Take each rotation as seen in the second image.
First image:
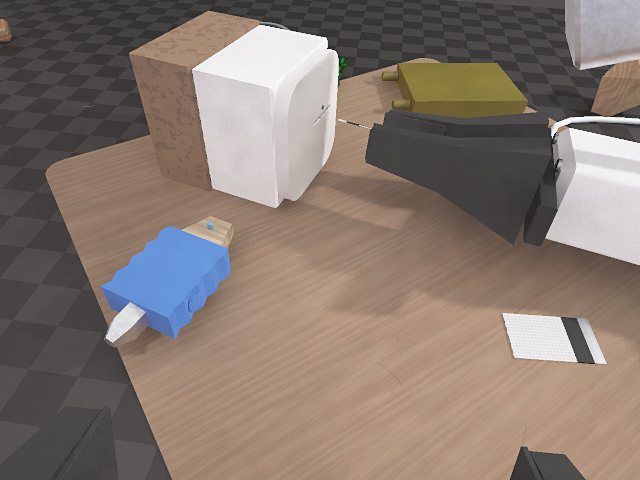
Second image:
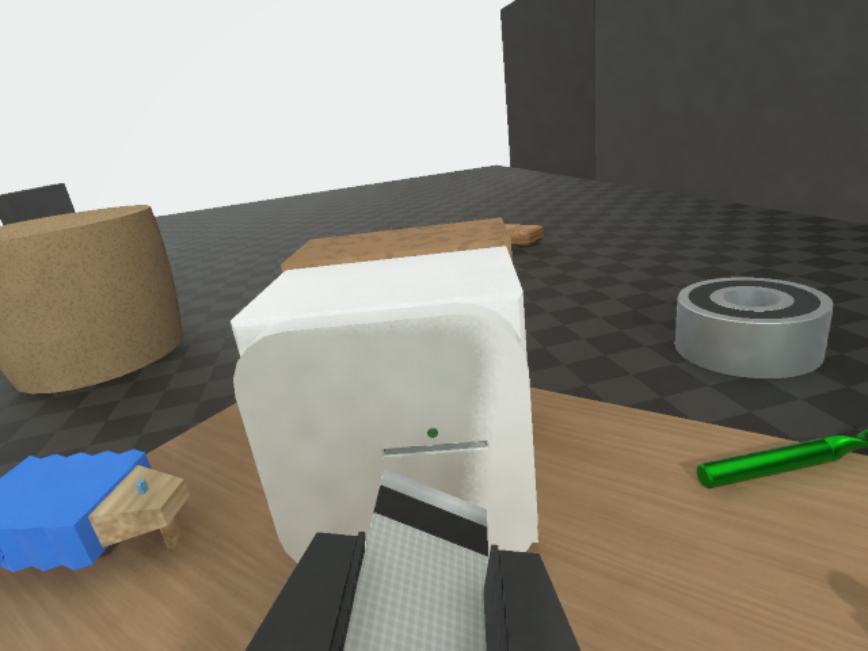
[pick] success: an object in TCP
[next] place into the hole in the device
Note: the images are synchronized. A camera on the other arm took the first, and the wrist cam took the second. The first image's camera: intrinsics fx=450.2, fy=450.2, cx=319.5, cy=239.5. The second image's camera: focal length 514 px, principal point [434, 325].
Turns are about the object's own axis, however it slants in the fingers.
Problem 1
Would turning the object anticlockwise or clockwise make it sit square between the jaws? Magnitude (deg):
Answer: 19° anticlockwise
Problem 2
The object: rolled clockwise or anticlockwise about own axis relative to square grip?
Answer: Clockwise
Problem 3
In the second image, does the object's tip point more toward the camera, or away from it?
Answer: Away
